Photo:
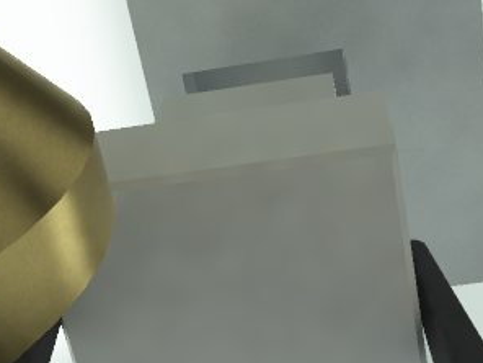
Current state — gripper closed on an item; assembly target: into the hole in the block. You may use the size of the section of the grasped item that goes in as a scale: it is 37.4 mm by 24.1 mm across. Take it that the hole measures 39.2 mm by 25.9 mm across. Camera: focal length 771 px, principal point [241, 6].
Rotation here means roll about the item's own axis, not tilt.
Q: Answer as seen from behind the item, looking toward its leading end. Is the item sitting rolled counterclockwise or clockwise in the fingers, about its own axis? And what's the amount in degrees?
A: 11° counterclockwise

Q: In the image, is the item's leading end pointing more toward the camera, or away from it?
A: Away
